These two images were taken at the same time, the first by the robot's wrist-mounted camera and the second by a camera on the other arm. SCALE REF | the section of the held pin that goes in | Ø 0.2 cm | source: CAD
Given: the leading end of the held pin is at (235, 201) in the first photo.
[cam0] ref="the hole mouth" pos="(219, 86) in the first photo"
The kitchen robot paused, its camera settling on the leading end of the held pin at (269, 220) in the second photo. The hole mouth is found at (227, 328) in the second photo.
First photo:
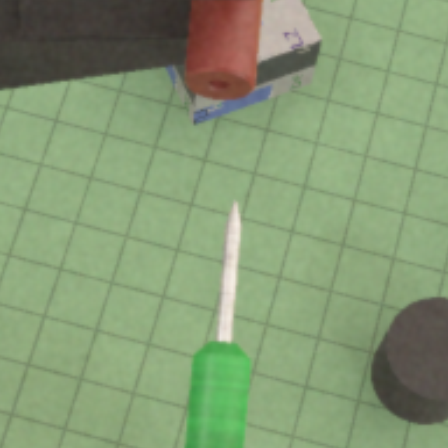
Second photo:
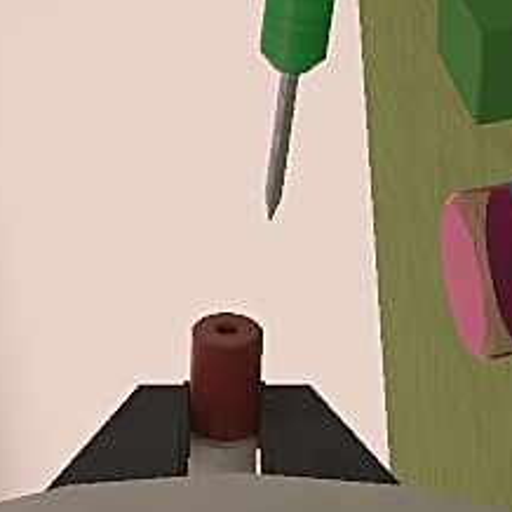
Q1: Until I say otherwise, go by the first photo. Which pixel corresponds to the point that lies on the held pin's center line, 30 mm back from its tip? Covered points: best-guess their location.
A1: (215, 439)
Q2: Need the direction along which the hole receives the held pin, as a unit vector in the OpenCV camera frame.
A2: [0.09, -0.99, 0.09]
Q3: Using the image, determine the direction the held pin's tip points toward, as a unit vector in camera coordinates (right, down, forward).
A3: [0.08, -1.00, 0.01]
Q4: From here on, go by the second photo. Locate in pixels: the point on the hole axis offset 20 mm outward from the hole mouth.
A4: (232, 171)
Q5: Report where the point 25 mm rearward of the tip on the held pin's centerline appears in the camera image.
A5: (299, 3)
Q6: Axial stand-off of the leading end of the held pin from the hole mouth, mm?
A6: 12.4 mm
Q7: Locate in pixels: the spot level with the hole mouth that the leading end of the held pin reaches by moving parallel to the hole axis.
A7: (265, 313)
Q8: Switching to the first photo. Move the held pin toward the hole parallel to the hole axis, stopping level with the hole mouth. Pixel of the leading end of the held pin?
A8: (244, 106)
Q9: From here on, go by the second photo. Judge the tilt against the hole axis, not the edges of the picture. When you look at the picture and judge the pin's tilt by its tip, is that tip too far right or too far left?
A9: The tip is too far left.
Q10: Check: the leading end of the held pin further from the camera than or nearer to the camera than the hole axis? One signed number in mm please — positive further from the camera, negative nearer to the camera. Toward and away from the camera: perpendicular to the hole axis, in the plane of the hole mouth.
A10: 4.1
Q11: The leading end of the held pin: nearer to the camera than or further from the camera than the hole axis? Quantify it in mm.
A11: further, 4.1 mm
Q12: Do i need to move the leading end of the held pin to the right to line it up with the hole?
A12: no
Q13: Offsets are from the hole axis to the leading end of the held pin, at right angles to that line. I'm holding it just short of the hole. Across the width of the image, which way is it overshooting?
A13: To the right.
